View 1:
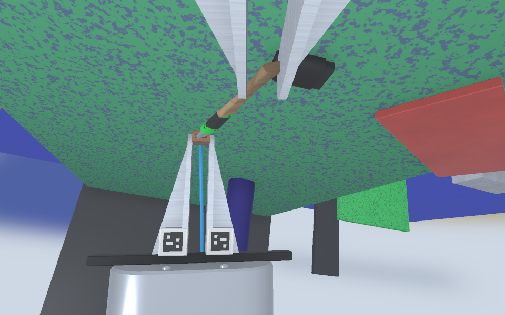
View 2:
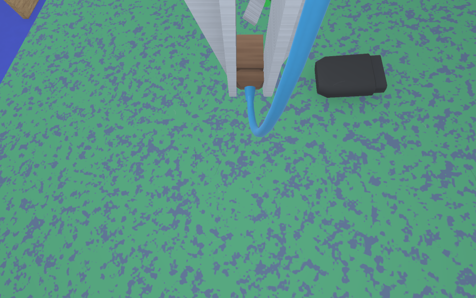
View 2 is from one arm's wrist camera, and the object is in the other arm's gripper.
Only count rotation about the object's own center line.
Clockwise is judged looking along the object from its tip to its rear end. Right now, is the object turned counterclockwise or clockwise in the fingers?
Clockwise

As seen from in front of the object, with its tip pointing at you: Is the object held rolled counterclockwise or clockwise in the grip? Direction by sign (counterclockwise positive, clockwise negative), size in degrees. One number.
-28

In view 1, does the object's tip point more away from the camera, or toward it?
Away

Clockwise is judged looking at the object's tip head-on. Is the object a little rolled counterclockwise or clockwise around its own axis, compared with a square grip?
Clockwise

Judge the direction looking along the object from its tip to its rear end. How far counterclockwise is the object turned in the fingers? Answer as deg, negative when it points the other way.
-28
